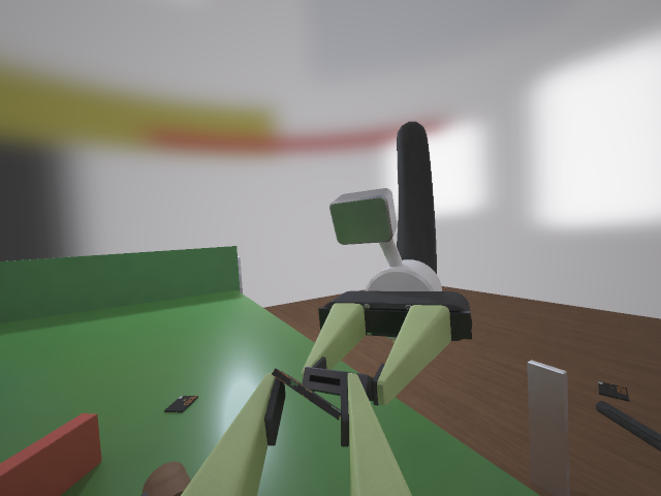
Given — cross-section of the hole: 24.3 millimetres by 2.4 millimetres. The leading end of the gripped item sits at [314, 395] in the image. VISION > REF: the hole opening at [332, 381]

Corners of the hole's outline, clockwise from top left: [309, 375], [358, 382], [358, 388], [308, 380]
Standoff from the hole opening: 17 mm
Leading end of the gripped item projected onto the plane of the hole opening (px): [330, 398]
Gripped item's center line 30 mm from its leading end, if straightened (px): [273, 388]
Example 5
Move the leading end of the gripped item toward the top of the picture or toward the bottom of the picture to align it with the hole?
Up
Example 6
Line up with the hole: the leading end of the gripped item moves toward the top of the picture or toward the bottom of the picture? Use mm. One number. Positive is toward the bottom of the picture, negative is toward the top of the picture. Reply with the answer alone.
-7
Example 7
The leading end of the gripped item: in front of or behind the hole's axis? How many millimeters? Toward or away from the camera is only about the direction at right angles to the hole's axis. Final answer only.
0 mm
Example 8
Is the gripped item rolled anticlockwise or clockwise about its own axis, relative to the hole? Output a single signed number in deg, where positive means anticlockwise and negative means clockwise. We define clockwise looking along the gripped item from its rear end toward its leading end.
-22
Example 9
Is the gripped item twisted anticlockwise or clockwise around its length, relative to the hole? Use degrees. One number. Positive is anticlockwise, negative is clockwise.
-22
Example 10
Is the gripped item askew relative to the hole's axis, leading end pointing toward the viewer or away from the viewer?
Away
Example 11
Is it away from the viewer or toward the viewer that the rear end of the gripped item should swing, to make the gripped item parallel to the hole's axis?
Away
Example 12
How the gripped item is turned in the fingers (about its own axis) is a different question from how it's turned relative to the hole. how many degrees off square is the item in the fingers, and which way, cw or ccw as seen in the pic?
30° cw
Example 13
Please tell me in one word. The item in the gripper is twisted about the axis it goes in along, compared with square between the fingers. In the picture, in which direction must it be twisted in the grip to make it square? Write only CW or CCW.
CCW
